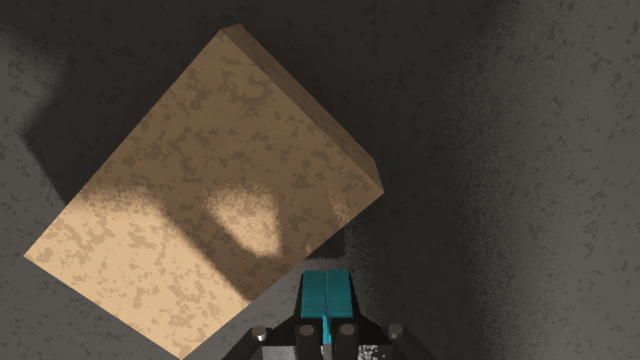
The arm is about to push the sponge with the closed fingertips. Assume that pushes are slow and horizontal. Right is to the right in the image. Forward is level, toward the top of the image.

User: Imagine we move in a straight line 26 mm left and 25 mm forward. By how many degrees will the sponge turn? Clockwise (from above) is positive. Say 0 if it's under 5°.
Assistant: 0

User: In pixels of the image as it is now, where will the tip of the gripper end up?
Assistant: [255, 228]

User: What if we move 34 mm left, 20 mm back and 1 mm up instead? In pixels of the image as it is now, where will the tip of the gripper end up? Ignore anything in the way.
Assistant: [244, 325]
